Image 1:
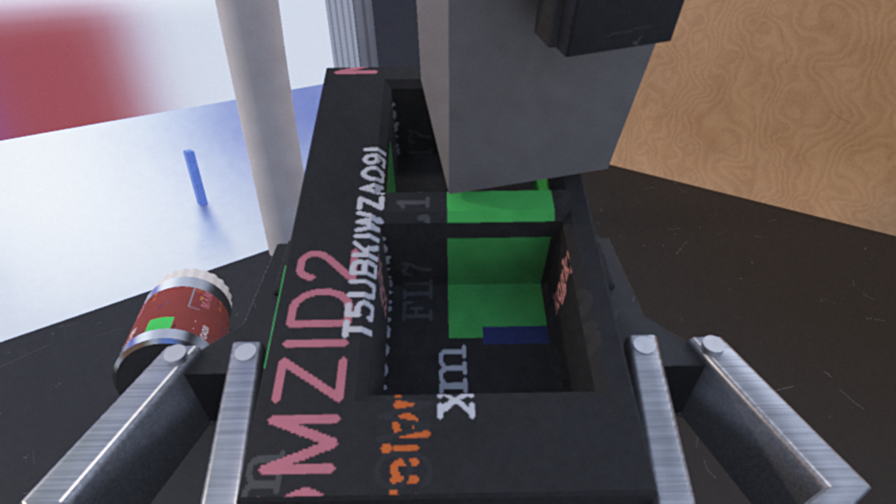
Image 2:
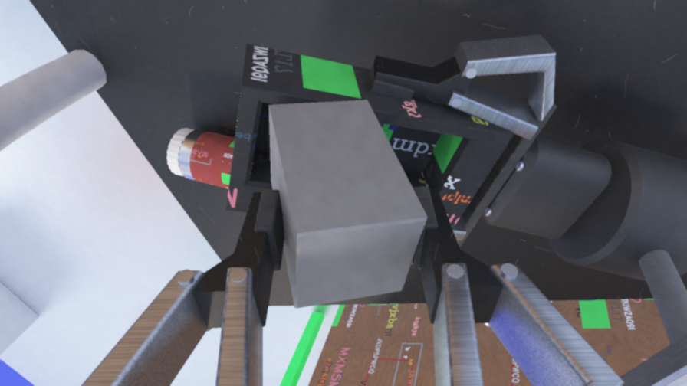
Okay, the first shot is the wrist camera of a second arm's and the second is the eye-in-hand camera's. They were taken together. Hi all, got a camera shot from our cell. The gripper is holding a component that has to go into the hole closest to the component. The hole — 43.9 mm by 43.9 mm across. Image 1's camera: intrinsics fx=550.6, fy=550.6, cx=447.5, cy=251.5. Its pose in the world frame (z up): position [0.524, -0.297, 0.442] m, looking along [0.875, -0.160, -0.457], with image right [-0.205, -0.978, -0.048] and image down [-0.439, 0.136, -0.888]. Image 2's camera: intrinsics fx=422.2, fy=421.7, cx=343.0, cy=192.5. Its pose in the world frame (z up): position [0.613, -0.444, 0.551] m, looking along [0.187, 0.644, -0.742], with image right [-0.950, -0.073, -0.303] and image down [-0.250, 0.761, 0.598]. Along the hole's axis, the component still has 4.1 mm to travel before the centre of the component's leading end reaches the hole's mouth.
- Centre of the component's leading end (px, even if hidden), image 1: x=508, y=124
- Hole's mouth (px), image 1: x=466, y=129
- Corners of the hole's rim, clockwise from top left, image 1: x=390, y=83, x=536, y=81, x=557, y=184, x=382, y=187
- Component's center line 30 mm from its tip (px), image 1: x=521, y=27
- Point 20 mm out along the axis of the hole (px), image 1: x=468, y=64
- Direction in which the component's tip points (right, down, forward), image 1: [0.00, 0.51, 0.86]
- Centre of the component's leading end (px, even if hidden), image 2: x=316, y=141
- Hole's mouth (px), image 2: x=303, y=154
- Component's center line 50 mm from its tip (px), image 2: x=344, y=226
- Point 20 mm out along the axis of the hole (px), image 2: x=305, y=183
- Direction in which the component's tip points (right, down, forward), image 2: [-0.24, -0.69, 0.68]
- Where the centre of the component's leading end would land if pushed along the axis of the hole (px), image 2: x=315, y=135
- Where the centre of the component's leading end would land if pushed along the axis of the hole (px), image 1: x=507, y=136

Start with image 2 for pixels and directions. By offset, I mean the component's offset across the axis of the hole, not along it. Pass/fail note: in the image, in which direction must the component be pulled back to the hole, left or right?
Left

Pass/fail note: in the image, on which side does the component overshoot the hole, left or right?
Right

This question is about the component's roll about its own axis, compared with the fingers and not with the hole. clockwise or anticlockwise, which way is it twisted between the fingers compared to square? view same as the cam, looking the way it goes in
clockwise

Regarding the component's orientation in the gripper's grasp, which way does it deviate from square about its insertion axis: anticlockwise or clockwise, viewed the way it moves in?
Clockwise

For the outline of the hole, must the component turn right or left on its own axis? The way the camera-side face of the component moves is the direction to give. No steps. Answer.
Right

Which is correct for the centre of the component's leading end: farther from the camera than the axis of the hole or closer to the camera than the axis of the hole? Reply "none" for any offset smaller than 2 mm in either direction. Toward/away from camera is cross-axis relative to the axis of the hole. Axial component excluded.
Closer

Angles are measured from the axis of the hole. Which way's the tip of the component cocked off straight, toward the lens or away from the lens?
Toward
